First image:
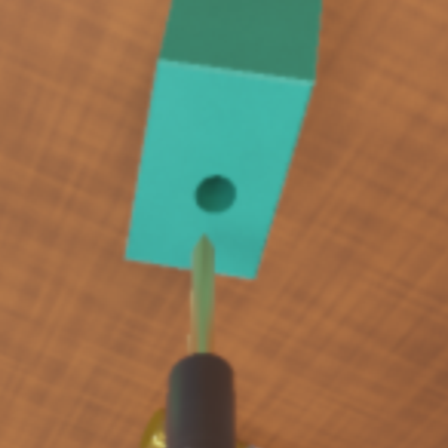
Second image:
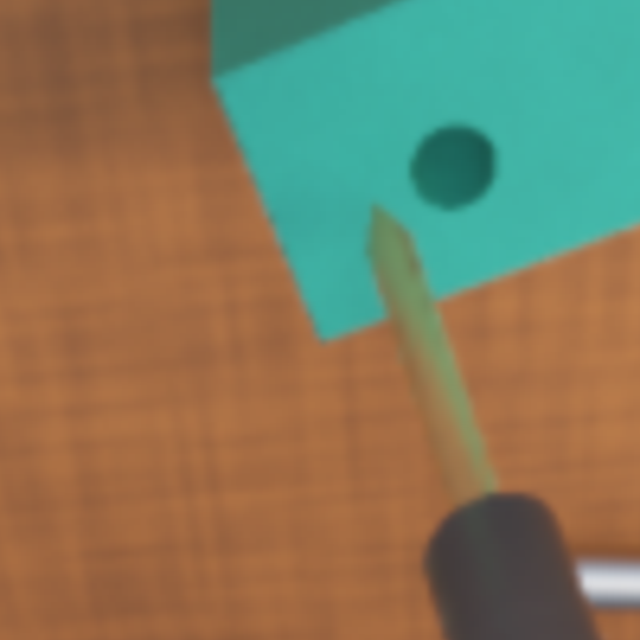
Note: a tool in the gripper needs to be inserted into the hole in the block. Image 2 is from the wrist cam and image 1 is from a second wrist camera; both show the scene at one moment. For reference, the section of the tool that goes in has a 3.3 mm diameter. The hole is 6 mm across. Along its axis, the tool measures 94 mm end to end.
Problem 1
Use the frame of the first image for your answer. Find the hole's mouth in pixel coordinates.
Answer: (215, 194)
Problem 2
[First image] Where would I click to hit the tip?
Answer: (204, 234)
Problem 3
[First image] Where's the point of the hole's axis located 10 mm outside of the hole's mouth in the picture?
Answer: (208, 238)
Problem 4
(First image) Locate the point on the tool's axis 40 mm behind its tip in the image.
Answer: (200, 398)
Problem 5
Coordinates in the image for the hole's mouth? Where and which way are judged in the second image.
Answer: (453, 168)
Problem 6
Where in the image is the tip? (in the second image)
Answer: (375, 206)
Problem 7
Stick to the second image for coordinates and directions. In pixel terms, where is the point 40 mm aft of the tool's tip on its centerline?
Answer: (505, 591)
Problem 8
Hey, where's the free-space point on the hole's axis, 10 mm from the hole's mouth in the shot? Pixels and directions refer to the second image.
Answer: (464, 252)
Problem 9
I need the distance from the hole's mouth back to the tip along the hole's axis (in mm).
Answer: 1 mm
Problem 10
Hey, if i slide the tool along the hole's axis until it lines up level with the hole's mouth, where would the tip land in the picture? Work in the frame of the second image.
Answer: (375, 194)
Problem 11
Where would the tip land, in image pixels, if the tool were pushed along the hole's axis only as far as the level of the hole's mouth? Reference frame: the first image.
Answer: (205, 229)
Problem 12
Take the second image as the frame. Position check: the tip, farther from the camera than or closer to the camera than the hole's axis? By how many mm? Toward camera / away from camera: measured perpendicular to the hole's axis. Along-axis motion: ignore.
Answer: Farther, 1 mm
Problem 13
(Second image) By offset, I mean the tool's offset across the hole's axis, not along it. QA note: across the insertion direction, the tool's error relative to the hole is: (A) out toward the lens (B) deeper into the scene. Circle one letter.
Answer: B
